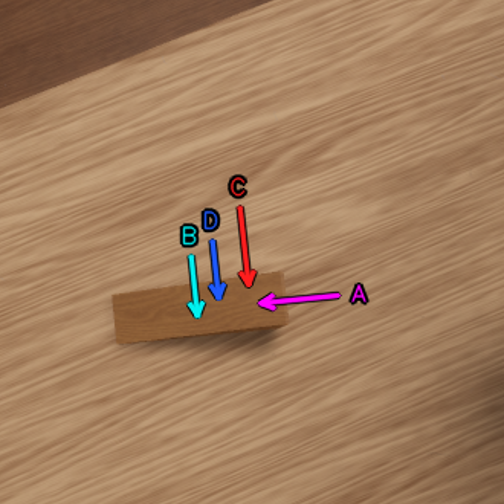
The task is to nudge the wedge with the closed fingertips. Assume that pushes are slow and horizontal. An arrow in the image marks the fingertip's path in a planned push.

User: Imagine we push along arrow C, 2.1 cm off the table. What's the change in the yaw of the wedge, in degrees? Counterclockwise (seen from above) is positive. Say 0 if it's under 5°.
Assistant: -13
